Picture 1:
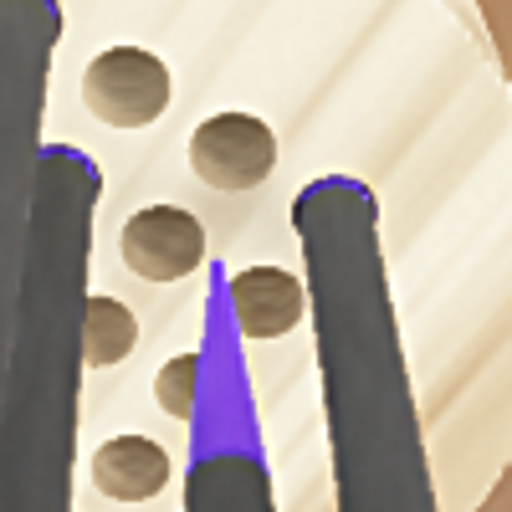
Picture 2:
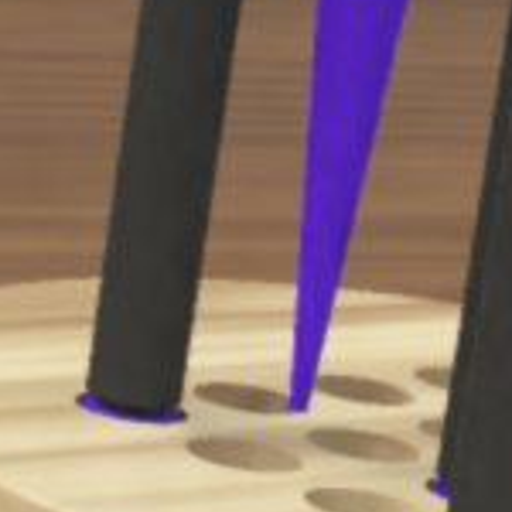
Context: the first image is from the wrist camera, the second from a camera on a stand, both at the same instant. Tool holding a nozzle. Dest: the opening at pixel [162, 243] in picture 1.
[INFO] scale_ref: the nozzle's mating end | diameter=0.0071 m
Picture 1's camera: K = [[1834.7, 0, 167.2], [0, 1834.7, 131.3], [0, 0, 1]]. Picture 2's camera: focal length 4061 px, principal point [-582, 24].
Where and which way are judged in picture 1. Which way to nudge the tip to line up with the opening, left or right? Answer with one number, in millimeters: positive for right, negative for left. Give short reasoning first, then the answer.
Tip at [217, 264], opening at [162, 243]
Gap along the axis ≈ 1.2 mm
Pushed straight in, it lands at [216, 258]
Its miss has a component of 54.1 px right
Scale that way ≈ 10.21 px/mm
Offset = 54.1 / 10.21 = 5.3 mm
So: -5.3
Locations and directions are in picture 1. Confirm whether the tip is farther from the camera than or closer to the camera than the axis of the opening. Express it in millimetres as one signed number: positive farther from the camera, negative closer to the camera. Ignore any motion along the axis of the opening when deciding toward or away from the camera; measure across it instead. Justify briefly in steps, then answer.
Picture 1: tip at [217, 264], opening at [162, 243]
Picture 2: tip at [298, 410], opening at [362, 444]
Let g be the gap along the axis, d the offset away from picture 1's camera, and s the offset to the right in picture 1
s ≈ 5.3 mm
In picture 1 it looks 2.0 mm out along the axis: 0.49 g + 0.87 d - 0.03 s = 2.0
In picture 2 it looks 1.7 mm out along the axis: 0.97 g + 0.24 d + 0.03 s = 1.7
Solving: g = 1.1 mm, d = 1.8 mm
So: 1.8
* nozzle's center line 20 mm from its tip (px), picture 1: [222, 378]
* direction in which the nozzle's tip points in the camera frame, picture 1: [0.00, -0.43, 0.90]
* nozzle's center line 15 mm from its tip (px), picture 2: [328, 216]
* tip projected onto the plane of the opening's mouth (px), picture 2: [295, 425]
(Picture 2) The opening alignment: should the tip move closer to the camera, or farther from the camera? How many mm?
2.5 mm closer
